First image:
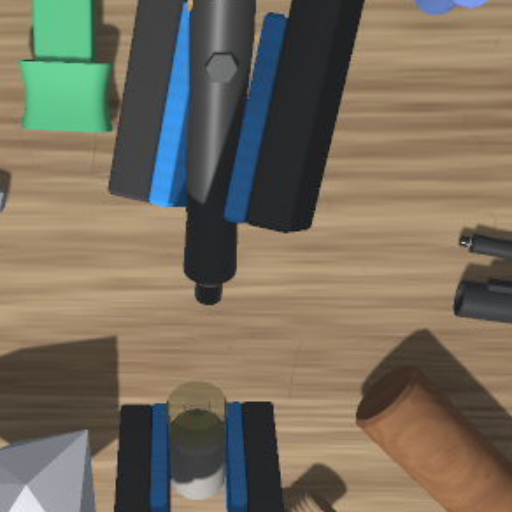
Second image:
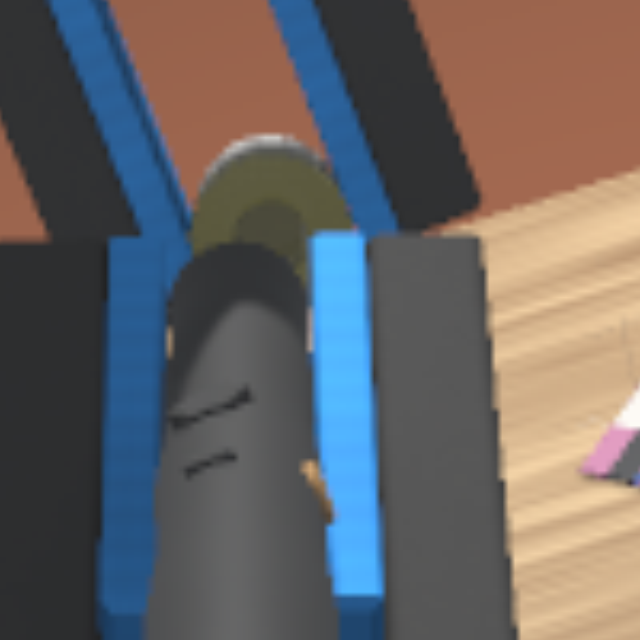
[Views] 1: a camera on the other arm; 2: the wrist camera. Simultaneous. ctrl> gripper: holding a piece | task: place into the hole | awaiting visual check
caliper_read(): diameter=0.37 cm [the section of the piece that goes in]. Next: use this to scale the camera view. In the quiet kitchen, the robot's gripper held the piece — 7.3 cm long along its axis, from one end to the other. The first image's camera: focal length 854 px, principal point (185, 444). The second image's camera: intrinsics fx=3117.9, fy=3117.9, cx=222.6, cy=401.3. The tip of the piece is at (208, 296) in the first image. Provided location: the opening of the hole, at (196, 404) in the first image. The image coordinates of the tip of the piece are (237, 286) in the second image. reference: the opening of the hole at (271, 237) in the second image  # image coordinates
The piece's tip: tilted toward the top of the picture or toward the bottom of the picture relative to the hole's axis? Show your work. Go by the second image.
Tip at (237, 286)
50 mm back along its center line: (241, 622)
If it were straight, that would be at (230, 431)
The difference has a component of 193.4 px toward the bottom of the picture
At about 27.4 px/mm, that's 193.4 / 27.4 = 7.1 mm
Its back end leans asin(7.1 / 50) = 8° that way, so its tip points toward the top of the picture
Final answer: Up
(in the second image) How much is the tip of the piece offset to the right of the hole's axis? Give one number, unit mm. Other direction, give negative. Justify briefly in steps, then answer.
Tip at (237, 286), hole at (271, 237)
Gap along the axis ≈ 25.1 mm
Pushed straight in, it lands at (239, 242)
Its miss has a component of 31.6 px left
Scale that way ≈ 16.8 px/mm
Offset = 31.6 / 16.8 = 1.9 mm
Final answer: -1.9
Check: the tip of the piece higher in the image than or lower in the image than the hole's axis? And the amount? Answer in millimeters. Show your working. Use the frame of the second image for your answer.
Tip at (237, 286), hole at (271, 237)
Gap along the axis ≈ 25.1 mm
Pushed straight in, it lands at (239, 242)
Its miss has a component of 5.6 px toward the bottom of the picture
Scale that way ≈ 16.75 px/mm
Offset = 5.6 / 16.75 = 0.3 mm
Final answer: Lower, 0.3 mm
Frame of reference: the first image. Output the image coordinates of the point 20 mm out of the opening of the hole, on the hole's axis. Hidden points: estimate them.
(195, 320)
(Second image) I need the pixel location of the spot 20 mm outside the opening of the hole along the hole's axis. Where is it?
(273, 270)
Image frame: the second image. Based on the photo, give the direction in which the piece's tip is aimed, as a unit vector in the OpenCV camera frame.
[0.00, -0.28, 0.96]
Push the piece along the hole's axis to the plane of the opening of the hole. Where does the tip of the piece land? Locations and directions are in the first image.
(208, 406)
